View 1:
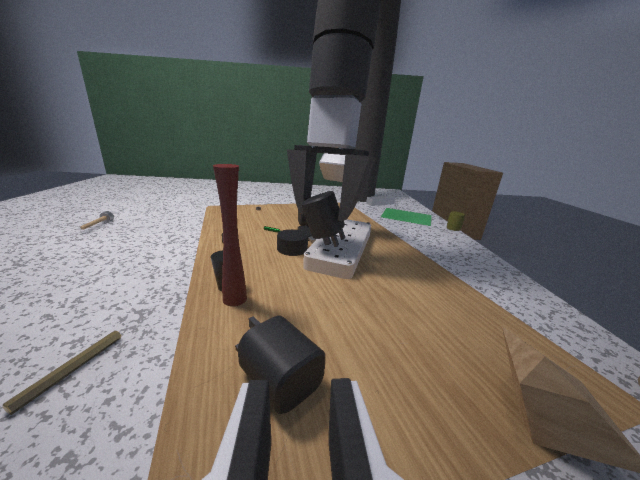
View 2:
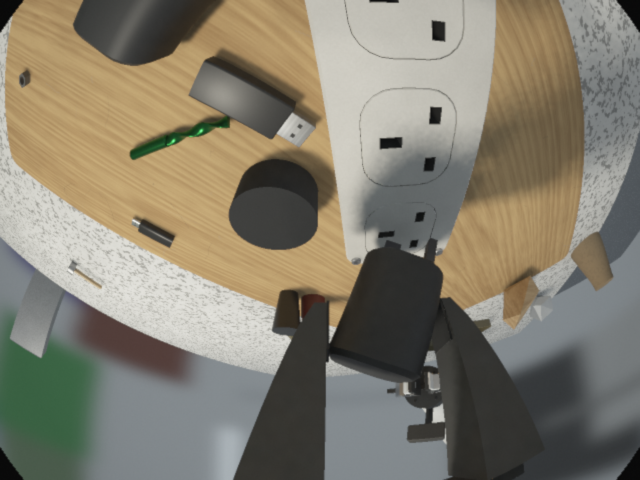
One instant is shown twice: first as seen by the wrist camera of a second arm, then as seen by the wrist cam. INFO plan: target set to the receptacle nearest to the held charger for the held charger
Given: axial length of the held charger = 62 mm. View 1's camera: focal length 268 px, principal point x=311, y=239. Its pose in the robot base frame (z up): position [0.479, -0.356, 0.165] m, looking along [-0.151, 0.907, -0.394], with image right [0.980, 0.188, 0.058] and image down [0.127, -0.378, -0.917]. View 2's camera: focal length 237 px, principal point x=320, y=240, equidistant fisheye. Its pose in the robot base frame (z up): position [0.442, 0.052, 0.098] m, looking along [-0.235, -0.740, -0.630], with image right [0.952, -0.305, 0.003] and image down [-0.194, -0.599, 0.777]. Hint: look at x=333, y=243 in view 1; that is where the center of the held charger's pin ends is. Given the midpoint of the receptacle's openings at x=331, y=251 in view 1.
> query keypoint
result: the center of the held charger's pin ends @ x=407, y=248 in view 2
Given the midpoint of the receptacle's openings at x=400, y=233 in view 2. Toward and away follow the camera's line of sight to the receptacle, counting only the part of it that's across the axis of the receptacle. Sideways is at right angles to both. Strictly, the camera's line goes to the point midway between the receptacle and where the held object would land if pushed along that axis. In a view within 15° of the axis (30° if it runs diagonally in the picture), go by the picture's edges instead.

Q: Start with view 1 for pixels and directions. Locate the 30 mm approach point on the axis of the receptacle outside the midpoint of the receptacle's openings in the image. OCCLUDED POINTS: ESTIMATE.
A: x=333, y=229
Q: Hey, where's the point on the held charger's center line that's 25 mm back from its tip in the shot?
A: x=327, y=225
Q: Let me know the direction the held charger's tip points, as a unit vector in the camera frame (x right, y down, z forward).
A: [0.34, 0.90, 0.26]
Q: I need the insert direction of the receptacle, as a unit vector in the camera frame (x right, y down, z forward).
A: [-0.06, 0.92, 0.39]
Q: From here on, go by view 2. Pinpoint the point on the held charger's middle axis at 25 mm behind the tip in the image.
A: x=395, y=291
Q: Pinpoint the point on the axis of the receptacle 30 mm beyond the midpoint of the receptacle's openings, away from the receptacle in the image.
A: x=412, y=282
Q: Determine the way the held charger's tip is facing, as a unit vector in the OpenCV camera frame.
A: [0.40, -0.76, 0.51]
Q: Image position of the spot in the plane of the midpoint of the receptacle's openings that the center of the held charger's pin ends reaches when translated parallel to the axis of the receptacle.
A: x=402, y=232
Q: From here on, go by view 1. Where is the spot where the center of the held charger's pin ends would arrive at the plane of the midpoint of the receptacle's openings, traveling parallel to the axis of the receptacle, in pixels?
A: x=332, y=251
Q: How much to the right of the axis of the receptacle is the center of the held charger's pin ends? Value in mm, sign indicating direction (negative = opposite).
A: 1.5
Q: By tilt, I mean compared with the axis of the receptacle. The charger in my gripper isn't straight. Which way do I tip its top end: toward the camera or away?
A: Toward the camera.
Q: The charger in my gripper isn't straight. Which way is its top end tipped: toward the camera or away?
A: Away from the camera.
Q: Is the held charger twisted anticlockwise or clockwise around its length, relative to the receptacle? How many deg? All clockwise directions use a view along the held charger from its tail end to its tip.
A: 8 degrees clockwise
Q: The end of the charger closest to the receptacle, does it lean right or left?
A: It leans right.
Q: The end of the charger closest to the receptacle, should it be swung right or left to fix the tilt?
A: It should be swung left.
